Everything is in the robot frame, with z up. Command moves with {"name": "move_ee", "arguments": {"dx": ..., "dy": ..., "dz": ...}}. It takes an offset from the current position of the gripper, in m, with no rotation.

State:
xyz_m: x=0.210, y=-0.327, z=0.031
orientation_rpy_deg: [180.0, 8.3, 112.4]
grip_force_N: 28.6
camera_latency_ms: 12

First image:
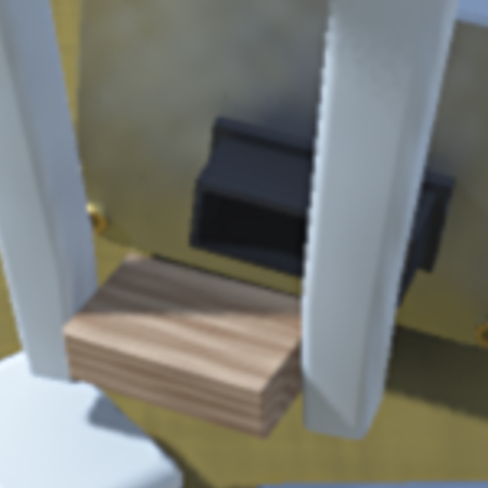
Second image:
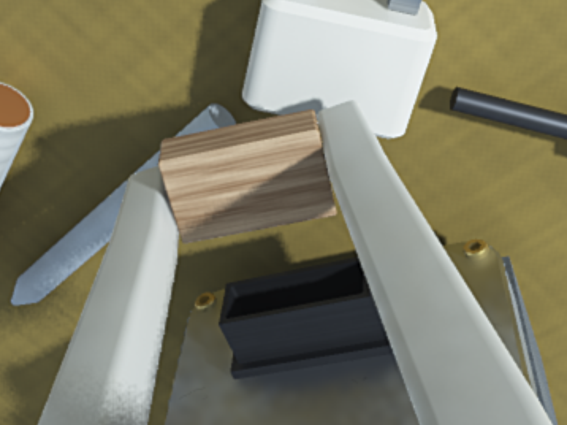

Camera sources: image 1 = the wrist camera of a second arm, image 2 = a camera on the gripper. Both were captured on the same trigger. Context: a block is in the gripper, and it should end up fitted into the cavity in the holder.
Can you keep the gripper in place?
{"name": "move_ee", "arguments": {"dx": 0.000, "dy": 0.000, "dz": 0.000}}
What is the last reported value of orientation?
[180.0, 8.3, 112.4]
